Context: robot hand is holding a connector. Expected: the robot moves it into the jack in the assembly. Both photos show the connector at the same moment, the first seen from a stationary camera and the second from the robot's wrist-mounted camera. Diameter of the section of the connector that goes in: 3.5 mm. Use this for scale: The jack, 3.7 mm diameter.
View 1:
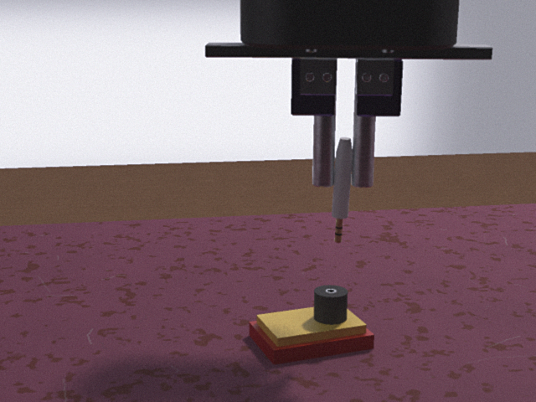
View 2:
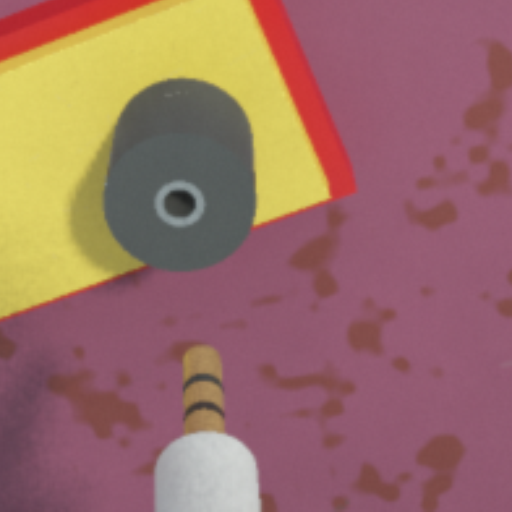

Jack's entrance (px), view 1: x=330, y=290
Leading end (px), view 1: x=337, y=242
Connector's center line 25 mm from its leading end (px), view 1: x=341, y=195
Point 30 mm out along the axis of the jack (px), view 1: x=332, y=235
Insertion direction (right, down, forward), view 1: [-0.01, 0.97, 0.26]
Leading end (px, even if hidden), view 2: x=201, y=357
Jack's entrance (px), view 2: x=179, y=203
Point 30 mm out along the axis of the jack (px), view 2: x=169, y=373
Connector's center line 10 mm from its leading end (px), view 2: x=204, y=437
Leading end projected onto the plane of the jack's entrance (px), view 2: x=204, y=210
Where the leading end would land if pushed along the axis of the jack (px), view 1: x=336, y=291
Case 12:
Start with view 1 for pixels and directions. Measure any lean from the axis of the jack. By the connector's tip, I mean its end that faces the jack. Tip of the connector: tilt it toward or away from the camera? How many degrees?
Toward, 3°
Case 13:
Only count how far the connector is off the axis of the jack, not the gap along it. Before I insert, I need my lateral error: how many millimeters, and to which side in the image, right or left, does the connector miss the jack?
2.8 mm, right
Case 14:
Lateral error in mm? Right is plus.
2.8 mm
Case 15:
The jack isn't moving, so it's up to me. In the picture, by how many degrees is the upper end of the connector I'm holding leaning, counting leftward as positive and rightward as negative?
-2°
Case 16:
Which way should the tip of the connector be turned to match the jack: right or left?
Right
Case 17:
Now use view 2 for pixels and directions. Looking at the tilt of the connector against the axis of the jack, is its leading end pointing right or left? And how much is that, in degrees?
Left, 2°
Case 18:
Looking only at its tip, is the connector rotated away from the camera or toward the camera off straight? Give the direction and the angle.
Toward the camera, 3°
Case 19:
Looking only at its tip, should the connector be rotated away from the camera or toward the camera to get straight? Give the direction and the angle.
Away from the camera, 3°
